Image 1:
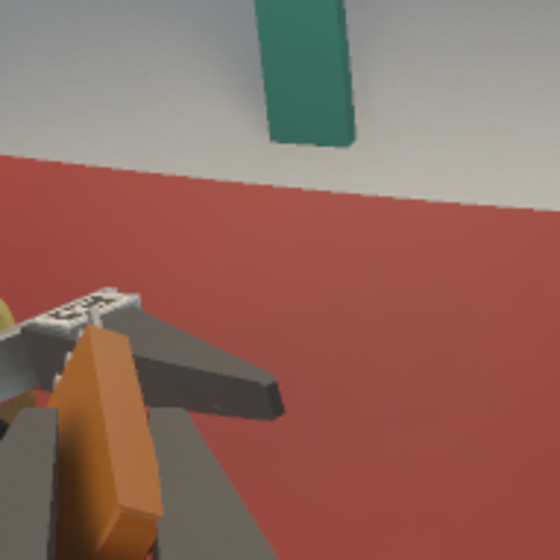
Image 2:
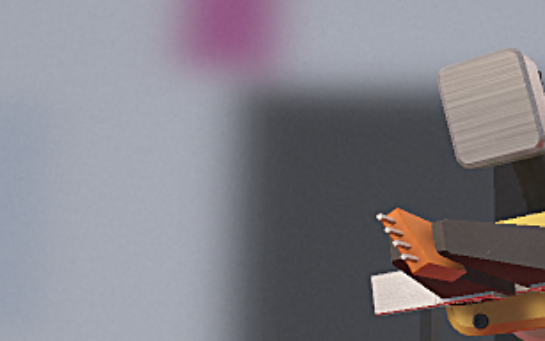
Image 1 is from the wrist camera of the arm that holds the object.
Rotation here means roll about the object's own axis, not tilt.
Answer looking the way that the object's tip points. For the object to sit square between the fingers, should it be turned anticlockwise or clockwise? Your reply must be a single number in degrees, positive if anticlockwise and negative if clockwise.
+24
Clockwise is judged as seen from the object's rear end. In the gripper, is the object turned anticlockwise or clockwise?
Clockwise
